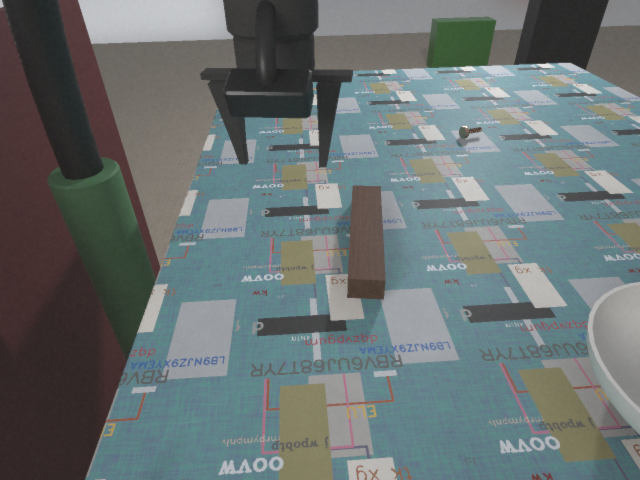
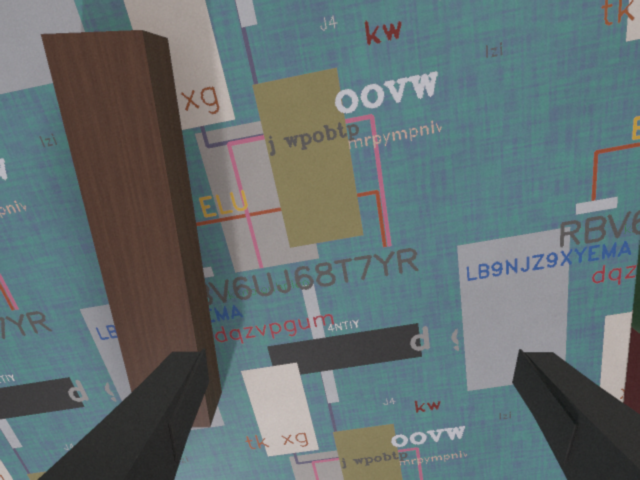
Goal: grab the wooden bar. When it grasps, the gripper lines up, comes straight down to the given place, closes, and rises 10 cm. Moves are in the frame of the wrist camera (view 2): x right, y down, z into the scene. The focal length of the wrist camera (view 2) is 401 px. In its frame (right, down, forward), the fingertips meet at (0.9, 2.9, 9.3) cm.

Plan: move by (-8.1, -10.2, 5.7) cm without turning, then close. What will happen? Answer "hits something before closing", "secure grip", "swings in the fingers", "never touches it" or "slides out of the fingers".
secure grip

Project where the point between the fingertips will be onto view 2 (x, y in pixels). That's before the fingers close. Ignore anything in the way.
(127, 43)

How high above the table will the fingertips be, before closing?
0.8 cm

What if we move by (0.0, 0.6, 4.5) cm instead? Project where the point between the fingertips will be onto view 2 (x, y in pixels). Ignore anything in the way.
(347, 340)

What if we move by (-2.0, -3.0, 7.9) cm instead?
(295, 237)

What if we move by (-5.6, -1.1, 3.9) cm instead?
(178, 296)

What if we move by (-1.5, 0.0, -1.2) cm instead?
(290, 384)

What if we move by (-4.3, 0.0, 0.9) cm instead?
(189, 354)

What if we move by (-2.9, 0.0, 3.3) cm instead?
(256, 332)

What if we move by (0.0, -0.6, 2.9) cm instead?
(351, 315)
